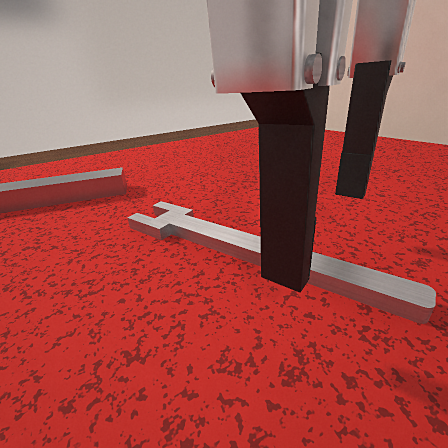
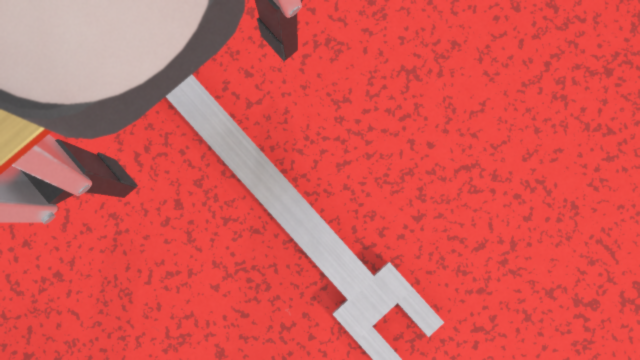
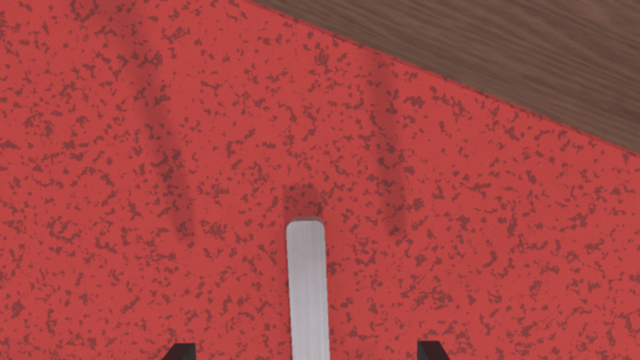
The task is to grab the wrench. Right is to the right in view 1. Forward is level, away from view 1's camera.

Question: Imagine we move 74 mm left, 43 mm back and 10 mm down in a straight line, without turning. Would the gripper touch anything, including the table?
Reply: No
